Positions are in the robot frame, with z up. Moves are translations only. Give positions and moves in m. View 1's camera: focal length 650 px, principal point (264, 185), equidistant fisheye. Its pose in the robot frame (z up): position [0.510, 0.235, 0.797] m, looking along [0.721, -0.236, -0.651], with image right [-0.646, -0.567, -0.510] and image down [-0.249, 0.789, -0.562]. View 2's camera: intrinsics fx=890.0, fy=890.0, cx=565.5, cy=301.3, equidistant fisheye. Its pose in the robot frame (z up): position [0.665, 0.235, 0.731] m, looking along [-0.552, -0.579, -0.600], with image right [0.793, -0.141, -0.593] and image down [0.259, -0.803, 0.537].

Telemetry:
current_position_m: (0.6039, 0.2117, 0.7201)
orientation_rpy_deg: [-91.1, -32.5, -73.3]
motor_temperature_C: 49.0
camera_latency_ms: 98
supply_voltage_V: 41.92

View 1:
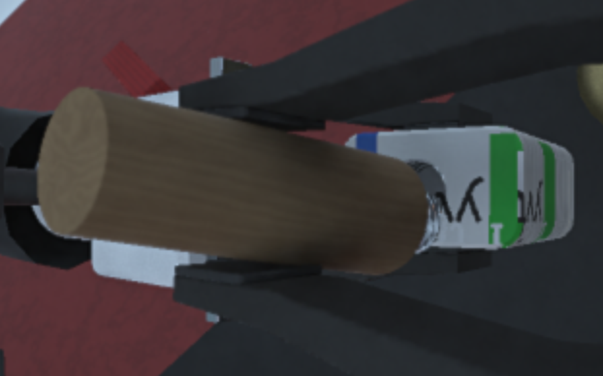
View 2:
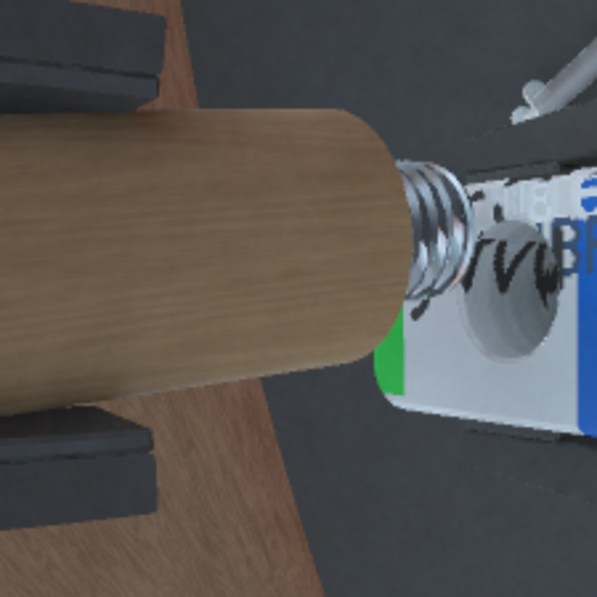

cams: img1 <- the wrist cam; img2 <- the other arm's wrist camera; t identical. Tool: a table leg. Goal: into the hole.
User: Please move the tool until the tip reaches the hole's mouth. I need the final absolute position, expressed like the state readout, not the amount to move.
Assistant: (0.6106, 0.2031, 0.7167)
